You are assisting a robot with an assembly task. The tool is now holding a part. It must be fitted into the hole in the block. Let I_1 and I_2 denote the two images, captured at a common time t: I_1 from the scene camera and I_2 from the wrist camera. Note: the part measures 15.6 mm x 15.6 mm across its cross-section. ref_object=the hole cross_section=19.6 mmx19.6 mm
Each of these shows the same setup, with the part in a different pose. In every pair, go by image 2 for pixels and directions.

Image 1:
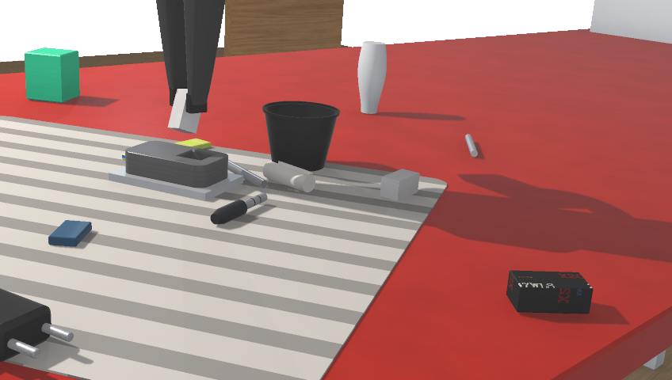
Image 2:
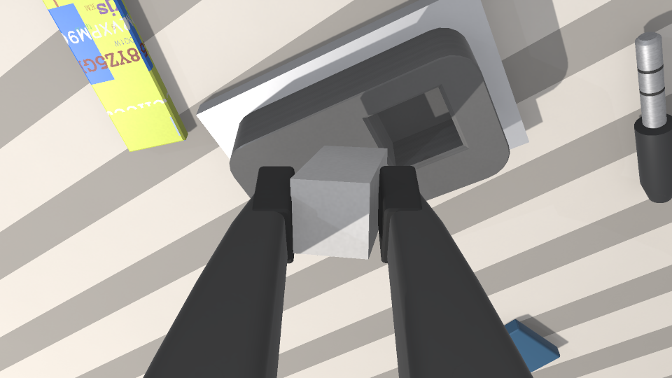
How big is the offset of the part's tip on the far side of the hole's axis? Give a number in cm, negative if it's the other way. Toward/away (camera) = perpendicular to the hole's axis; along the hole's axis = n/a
0.04

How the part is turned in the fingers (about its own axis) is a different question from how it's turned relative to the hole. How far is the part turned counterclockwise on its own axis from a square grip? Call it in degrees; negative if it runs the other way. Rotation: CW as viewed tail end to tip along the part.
0

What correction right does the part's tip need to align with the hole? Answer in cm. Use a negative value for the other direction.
1.70

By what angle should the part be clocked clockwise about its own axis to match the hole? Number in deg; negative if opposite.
-25
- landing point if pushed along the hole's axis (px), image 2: [353, 143]

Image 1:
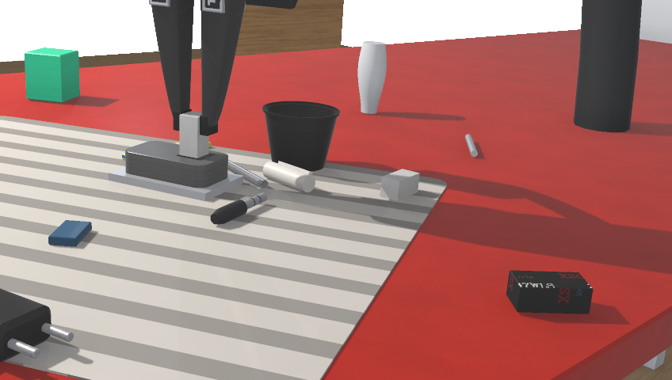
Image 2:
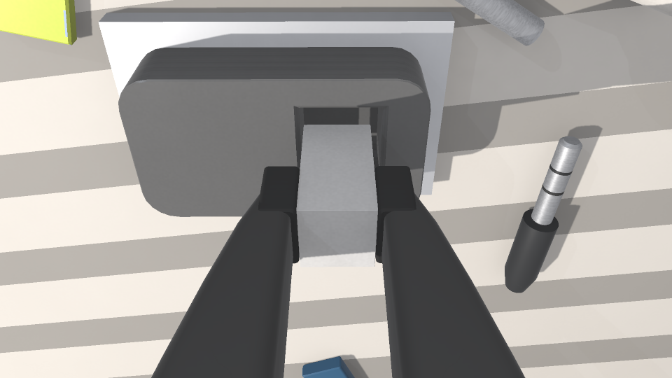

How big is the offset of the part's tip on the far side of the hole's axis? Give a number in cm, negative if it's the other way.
0.15

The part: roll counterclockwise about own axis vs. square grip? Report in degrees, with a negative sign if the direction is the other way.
0

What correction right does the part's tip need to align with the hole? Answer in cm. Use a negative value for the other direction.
0.10

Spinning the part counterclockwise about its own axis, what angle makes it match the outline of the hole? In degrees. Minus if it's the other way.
0
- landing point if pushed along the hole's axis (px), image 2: [337, 150]

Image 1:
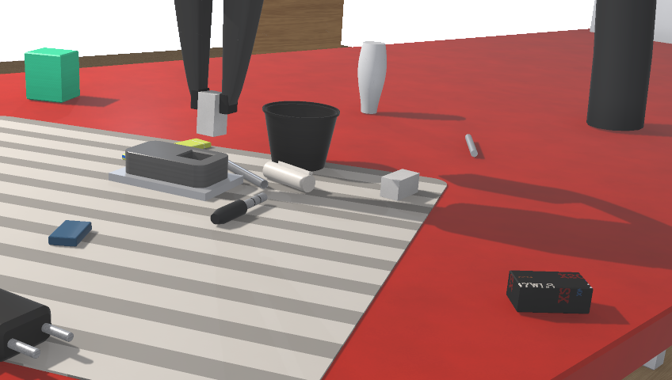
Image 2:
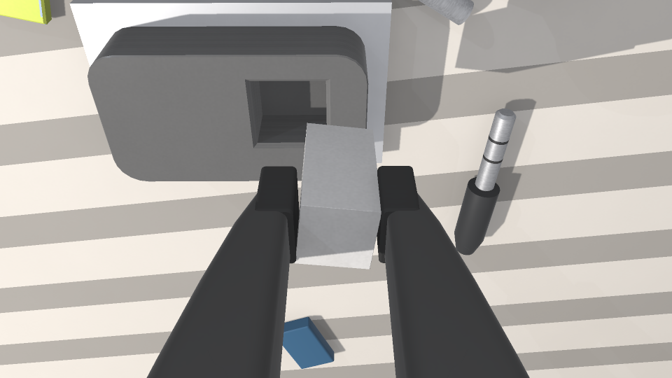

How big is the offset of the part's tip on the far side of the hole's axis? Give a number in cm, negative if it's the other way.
-0.16

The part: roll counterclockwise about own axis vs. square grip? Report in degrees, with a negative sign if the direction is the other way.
-7

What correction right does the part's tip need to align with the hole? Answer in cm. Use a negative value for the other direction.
-1.24

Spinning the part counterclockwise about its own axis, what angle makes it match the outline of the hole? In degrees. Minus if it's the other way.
7
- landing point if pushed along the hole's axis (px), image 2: [336, 113]

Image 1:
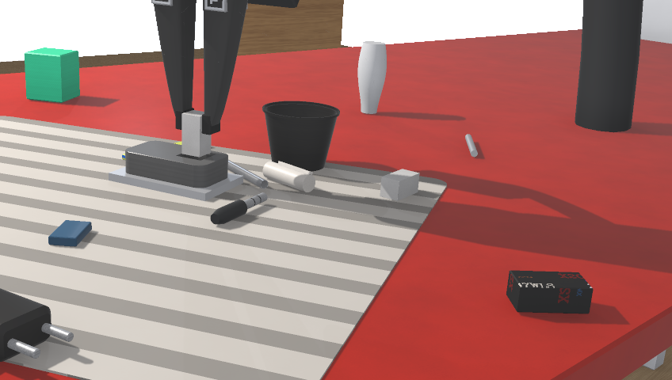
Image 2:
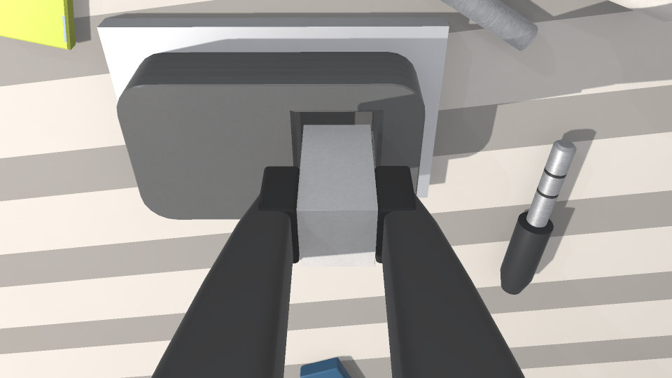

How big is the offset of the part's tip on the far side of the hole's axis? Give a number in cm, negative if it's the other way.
0.00

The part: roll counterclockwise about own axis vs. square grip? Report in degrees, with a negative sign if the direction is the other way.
0

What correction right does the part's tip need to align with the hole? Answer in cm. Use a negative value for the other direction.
0.00

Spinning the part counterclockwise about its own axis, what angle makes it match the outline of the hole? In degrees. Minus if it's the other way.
0
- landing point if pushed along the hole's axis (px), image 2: [337, 149]
